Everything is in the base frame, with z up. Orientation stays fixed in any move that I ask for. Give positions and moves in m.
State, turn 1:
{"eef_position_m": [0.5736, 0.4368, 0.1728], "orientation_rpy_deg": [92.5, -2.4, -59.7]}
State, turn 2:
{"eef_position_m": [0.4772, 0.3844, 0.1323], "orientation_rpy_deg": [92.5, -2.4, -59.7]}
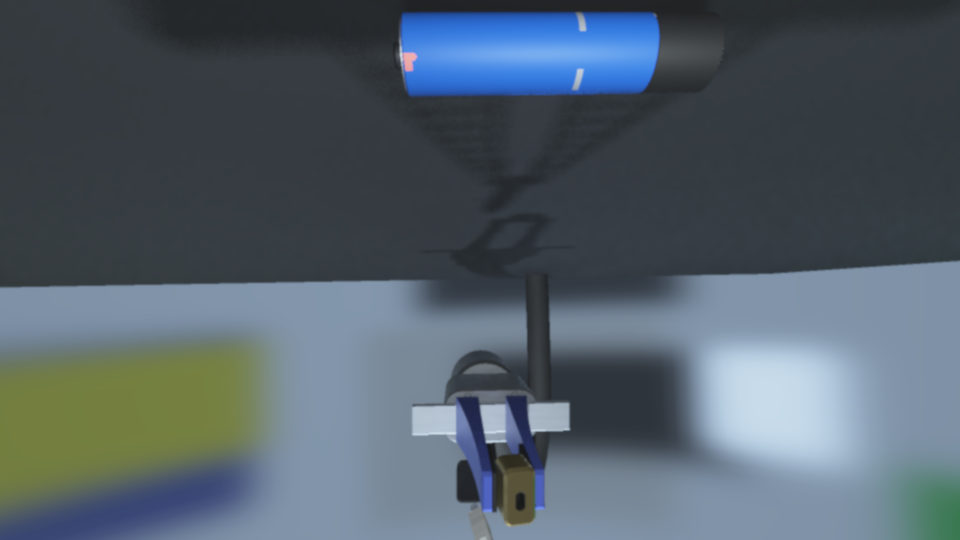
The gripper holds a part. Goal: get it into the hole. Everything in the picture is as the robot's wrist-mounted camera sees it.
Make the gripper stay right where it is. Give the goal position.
[0.4772, 0.3844, 0.1323]
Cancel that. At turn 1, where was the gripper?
[0.5736, 0.4368, 0.1728]
